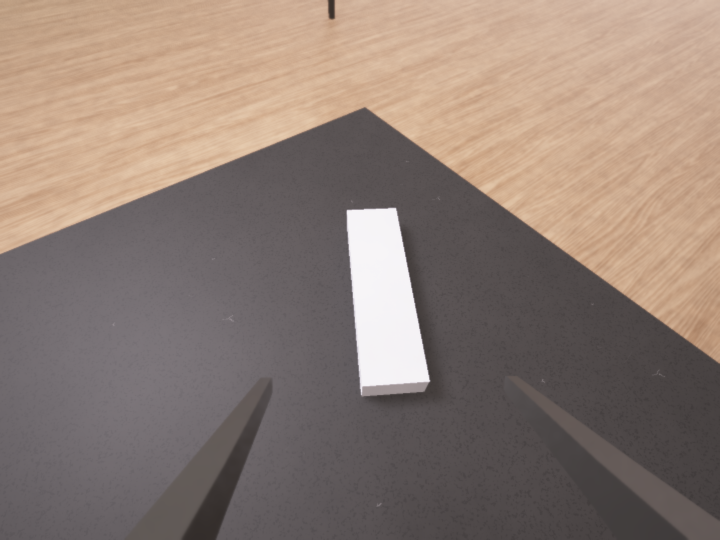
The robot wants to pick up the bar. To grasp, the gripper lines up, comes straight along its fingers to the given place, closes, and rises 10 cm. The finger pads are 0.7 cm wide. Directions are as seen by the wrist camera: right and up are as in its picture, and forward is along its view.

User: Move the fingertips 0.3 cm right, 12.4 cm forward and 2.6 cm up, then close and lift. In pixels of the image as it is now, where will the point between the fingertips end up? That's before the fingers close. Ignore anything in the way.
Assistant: (379, 293)

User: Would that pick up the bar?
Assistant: Yes.

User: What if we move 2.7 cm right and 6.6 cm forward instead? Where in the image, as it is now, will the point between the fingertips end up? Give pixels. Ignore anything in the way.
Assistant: (428, 346)

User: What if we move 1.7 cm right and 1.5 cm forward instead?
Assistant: (427, 372)

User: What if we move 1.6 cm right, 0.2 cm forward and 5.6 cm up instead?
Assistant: (430, 234)
